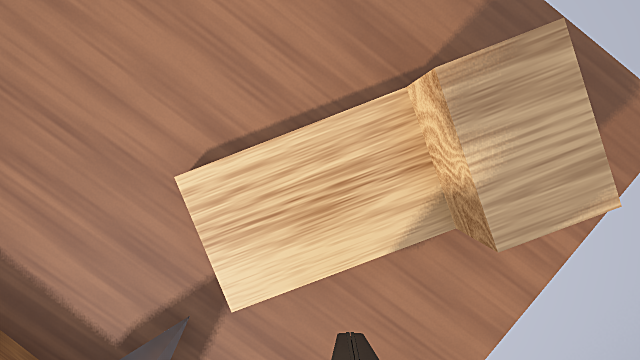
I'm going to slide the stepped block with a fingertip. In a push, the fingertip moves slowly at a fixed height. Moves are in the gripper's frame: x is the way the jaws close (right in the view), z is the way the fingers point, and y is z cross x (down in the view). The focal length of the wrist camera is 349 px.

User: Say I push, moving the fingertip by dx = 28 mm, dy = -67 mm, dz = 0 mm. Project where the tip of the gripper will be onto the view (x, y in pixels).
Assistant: (448, 114)

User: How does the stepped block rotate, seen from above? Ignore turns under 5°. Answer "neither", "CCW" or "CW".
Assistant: neither
